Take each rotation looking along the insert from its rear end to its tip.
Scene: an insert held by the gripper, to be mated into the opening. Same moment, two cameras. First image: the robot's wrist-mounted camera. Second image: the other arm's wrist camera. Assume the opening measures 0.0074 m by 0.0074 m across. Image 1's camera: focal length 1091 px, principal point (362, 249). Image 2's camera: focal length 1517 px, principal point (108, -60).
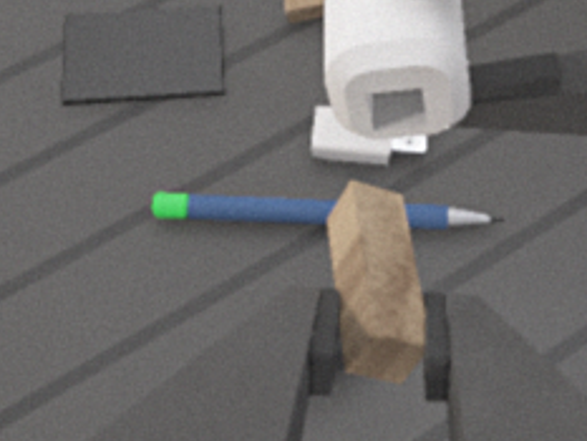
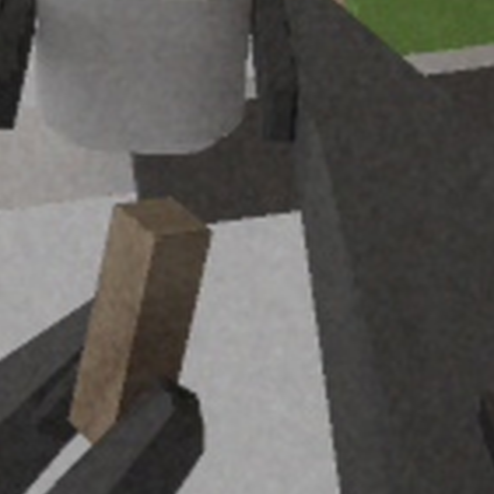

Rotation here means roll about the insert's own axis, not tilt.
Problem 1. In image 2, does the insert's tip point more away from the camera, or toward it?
toward
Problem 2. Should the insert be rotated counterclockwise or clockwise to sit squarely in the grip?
counterclockwise
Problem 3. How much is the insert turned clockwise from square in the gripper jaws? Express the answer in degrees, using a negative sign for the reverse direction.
24.9
